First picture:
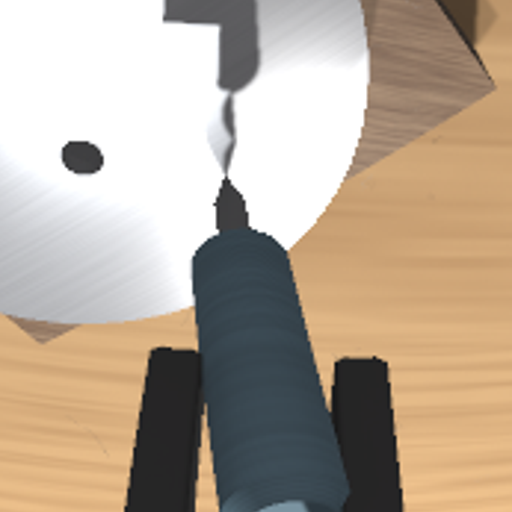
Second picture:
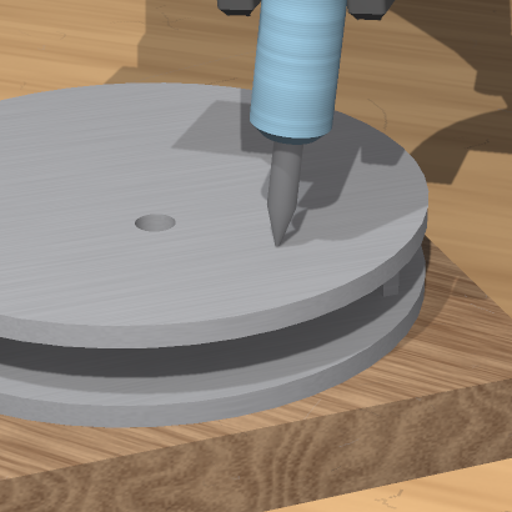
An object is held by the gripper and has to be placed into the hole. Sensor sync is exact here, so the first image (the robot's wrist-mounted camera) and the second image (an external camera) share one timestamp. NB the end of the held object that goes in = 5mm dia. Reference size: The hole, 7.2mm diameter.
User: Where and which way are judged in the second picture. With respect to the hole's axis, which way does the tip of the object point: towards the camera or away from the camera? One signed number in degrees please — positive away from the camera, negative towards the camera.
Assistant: -1
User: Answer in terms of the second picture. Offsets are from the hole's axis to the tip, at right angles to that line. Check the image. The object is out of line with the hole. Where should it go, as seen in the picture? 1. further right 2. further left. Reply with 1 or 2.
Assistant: 2
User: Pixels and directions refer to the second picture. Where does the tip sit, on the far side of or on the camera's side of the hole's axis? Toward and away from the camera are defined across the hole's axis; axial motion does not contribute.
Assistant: Camera's side
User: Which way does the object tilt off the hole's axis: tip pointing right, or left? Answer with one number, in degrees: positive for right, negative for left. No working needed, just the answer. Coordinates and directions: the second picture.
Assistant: -5
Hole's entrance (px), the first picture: (82, 157)
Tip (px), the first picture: (225, 177)
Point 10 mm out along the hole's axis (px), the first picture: (72, 195)
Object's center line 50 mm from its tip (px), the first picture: (266, 412)
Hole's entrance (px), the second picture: (155, 222)
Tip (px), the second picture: (277, 245)
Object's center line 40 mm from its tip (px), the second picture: (301, 22)
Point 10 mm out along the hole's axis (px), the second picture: (153, 170)
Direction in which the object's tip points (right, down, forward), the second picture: [-0.10, 0.91, 0.39]
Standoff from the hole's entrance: 0 mm
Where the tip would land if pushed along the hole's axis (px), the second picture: (277, 246)
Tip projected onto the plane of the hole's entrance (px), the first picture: (225, 176)
